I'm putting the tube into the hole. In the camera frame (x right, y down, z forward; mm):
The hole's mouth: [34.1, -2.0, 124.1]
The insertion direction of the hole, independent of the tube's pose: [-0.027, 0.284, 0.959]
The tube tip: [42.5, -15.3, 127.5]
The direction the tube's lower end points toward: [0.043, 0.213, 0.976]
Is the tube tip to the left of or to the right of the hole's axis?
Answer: right
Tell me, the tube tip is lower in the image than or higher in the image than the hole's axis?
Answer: higher
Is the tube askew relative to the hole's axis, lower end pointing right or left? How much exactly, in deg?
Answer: 4° right
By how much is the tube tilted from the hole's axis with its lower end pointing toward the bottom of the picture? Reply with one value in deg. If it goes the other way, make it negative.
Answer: -4
